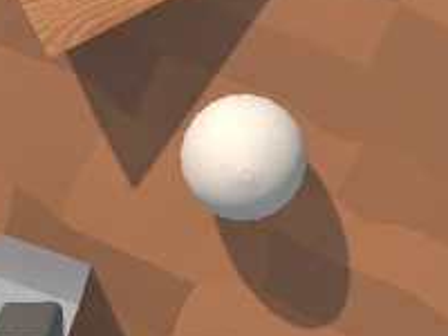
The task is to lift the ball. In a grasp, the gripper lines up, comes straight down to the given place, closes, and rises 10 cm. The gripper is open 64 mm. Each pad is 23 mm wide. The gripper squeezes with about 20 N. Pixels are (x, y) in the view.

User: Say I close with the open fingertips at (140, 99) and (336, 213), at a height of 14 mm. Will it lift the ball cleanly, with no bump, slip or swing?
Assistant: Yes
